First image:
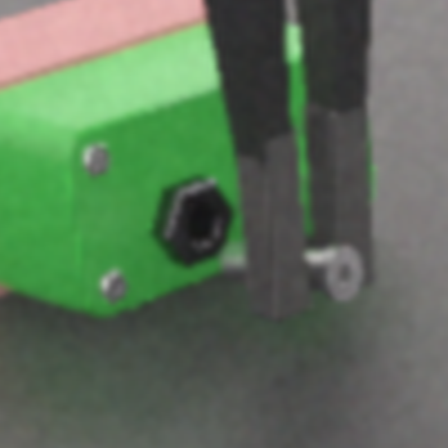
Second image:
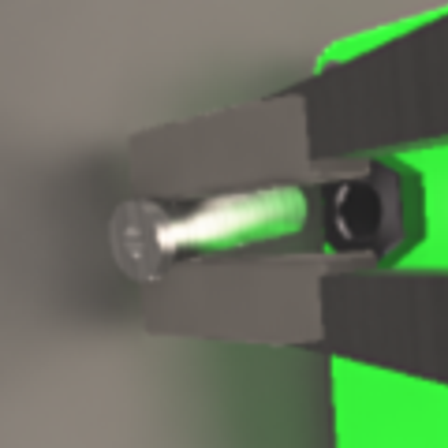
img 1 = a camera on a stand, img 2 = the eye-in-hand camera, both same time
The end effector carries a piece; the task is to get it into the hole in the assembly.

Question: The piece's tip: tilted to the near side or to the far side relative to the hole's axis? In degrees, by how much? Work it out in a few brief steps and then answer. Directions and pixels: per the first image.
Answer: If it were straight, the piece would be seen about 44° from end-on
It's seen about 49° from end-on
Its back end leans 49 - 44 = 5° to the far side, so its tip points to the near side
So: 5° to the near side
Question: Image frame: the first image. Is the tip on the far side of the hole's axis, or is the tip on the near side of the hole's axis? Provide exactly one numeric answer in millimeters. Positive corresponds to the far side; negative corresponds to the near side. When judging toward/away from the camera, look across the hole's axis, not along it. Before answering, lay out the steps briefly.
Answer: The first image: tip at [233, 260], hole at [203, 224]
The second image: tip at [286, 207], hole at [358, 210]
Let g be the gap along the axis, d the offset away from the first image's camera, and s the offset downward in the first image
s ≈ 4.4 mm
In the first image it looks 6.5 mm out along the axis: 0.69 g + 0.73 d = 6.5
In the second image it looks -0.8 mm across the axis (down is positive): 0.89 d - 0.45 s = -0.8
Solving: g = 8.0 mm, d = 1.3 mm
So: 1.3
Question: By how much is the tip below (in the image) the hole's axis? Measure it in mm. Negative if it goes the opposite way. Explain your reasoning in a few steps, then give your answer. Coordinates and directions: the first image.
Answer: Tip at [233, 260], hole at [203, 224]
Gap along the axis ≈ 8.1 mm
Pushed straight in, it lands at [201, 251]
Its miss has a component of 25.9 px toward the bottom of the picture
Scale that way ≈ 5.85 px/mm
Offset = 25.9 / 5.85 = 4.4 mm
So: 4.4
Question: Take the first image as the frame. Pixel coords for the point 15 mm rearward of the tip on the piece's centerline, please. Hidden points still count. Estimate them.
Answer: [302, 269]
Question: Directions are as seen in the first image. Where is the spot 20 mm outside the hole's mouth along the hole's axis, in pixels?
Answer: [283, 248]
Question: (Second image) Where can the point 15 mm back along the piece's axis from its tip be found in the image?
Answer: [197, 227]
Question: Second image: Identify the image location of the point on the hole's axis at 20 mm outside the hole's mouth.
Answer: [234, 215]
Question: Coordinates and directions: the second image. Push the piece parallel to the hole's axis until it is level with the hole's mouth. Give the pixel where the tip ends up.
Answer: [333, 205]
